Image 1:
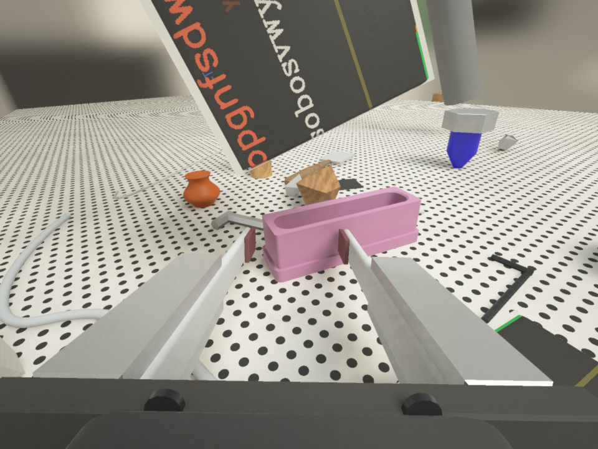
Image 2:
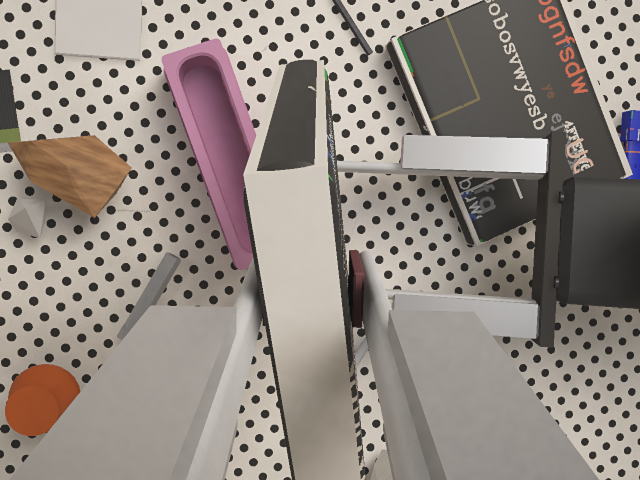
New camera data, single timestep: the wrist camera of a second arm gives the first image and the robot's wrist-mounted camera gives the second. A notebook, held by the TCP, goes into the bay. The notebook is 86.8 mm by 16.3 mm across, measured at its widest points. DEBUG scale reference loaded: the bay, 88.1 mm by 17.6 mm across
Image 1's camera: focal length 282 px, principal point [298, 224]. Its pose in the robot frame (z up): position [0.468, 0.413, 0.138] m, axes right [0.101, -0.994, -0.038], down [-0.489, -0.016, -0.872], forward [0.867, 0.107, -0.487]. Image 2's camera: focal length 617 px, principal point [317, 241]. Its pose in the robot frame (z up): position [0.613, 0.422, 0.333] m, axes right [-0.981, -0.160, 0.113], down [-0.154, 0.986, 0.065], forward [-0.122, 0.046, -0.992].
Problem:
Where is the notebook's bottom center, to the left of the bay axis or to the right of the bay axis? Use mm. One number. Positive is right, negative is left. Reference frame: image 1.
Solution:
-7
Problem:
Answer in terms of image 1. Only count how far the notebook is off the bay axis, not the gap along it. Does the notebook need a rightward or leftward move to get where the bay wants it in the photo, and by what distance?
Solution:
Rightward, 7 mm
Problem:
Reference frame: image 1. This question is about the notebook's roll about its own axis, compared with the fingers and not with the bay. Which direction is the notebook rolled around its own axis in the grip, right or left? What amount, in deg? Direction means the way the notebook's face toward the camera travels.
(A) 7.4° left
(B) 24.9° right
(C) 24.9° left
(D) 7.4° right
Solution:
D
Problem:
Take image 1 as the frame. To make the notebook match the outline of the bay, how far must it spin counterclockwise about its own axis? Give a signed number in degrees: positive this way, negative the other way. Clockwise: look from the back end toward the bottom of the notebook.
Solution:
11.8
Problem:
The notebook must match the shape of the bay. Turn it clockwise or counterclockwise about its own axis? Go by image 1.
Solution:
counterclockwise
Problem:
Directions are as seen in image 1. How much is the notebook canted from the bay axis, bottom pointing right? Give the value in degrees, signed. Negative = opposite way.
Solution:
22.9
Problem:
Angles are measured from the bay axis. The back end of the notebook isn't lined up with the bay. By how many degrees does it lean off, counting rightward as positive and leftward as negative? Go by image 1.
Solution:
-22.9°
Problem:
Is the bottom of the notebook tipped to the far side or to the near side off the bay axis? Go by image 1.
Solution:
near side
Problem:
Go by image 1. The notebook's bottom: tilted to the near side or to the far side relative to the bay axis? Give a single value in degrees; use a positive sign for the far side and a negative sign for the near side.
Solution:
-2.1
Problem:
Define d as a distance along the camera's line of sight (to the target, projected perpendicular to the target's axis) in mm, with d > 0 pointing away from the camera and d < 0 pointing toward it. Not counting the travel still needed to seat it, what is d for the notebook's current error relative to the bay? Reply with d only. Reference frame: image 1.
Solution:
-34
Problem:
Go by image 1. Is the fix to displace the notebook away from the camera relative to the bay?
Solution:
Yes
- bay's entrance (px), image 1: [344, 207]
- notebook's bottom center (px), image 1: [331, 127]
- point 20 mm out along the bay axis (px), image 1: [345, 175]
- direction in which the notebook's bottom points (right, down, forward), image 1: [0.42, 0.83, 0.37]
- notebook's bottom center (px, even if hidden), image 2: [316, 185]
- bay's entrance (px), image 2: [228, 155]
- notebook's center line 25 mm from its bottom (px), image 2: [315, 212]
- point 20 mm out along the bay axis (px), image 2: [227, 152]
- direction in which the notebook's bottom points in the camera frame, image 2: [0.00, -0.43, 0.90]
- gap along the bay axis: 53 mm
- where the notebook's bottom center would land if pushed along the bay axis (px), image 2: [302, 188]
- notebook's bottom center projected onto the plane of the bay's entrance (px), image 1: [329, 236]
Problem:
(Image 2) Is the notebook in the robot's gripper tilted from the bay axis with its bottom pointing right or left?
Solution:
right
